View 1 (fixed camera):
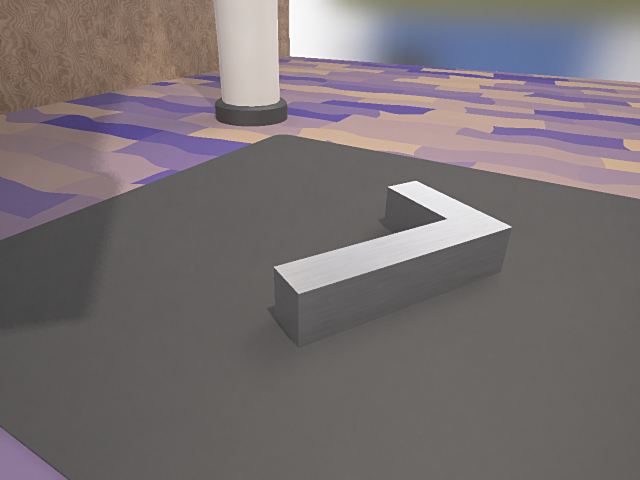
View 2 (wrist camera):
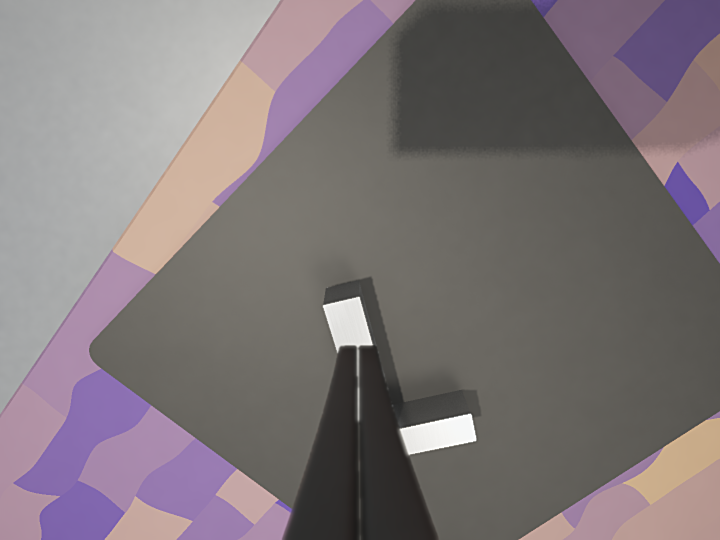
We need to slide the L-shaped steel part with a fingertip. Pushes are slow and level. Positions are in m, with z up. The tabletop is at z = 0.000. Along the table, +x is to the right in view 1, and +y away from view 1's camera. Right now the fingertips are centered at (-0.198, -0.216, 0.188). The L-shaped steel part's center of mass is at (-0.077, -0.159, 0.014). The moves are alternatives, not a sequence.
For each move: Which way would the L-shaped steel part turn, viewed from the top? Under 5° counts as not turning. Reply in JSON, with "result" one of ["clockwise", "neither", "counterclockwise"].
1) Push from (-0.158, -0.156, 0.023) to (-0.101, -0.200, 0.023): {"result": "counterclockwise"}
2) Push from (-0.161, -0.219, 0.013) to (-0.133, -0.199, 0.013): {"result": "neither"}
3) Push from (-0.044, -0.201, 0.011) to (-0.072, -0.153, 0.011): {"result": "counterclockwise"}
